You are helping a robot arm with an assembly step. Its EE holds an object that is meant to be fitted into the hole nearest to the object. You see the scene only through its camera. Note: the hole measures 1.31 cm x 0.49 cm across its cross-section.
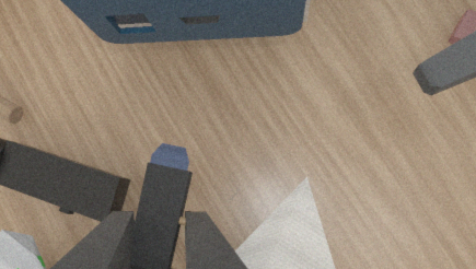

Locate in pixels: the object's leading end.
(175, 146)

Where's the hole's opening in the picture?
(200, 20)

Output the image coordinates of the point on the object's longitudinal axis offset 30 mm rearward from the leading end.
(155, 235)

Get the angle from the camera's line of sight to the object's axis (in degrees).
84 deg

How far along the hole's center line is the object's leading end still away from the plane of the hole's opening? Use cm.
3.9 cm

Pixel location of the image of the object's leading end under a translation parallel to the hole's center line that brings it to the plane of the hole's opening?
(181, 24)

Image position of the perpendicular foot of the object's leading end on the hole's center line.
(193, 145)

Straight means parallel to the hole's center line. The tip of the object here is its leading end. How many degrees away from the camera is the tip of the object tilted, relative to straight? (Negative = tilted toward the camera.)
-2°

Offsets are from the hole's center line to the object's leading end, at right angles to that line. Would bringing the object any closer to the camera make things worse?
No

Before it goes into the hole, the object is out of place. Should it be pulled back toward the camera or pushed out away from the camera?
Pulled back

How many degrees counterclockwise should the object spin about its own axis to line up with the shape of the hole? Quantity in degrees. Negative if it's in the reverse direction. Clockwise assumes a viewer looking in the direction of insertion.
0
